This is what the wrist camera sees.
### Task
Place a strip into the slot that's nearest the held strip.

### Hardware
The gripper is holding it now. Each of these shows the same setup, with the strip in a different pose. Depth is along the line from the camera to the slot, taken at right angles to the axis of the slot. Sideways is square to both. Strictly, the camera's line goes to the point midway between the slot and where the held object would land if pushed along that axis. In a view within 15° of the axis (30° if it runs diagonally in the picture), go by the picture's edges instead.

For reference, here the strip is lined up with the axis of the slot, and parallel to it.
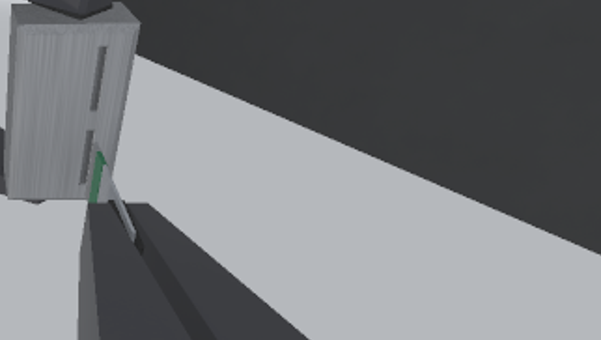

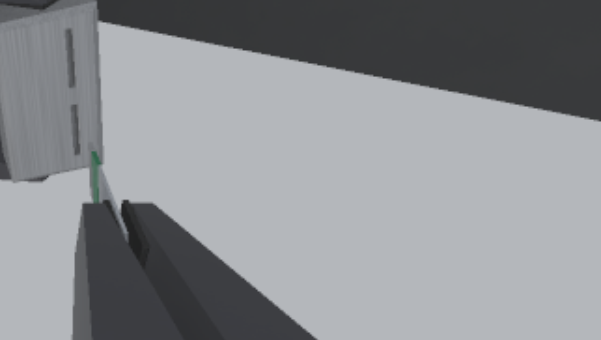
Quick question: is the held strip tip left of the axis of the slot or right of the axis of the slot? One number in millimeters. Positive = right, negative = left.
-1.6
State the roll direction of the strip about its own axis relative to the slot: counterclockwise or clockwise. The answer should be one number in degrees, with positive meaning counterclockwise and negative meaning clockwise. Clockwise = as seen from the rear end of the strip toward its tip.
0
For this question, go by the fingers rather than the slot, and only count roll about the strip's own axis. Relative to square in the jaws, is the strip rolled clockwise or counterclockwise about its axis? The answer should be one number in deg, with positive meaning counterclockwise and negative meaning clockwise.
+10
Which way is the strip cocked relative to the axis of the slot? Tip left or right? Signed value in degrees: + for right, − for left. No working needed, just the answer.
+5
